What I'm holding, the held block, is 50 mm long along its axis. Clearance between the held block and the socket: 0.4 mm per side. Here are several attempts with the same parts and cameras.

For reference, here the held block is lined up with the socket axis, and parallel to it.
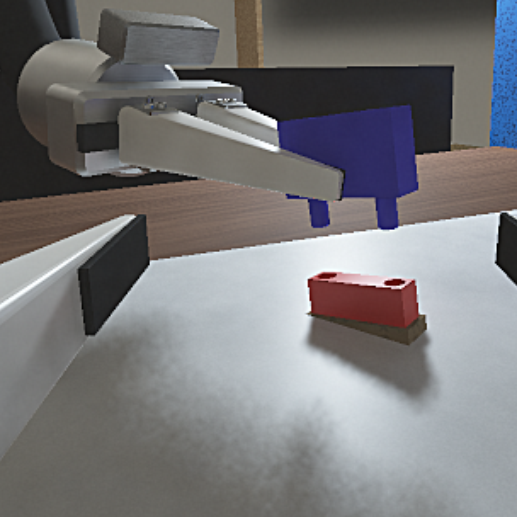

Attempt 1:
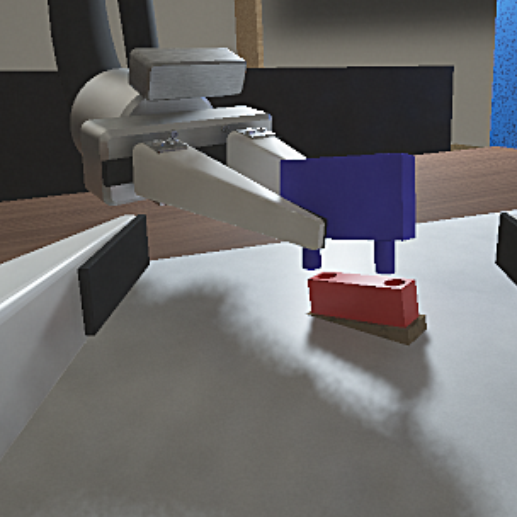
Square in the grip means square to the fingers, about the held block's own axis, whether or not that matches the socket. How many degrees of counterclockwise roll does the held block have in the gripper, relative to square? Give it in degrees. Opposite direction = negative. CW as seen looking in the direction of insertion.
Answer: 20
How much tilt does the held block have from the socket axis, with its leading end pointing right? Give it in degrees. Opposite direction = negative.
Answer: -6
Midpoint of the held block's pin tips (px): (347, 271)
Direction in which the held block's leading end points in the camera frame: [0.01, 1.00, -0.01]

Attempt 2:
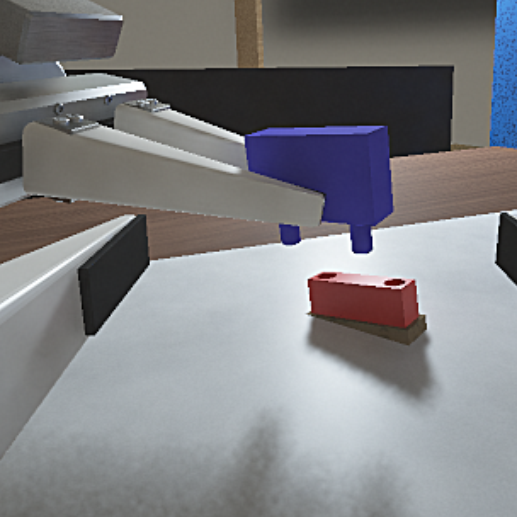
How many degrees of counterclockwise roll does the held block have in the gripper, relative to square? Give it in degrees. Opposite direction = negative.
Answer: -18
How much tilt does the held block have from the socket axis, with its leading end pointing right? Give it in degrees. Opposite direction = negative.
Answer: -1
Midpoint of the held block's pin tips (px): (325, 246)
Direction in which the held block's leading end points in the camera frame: [0.12, 0.96, 0.26]
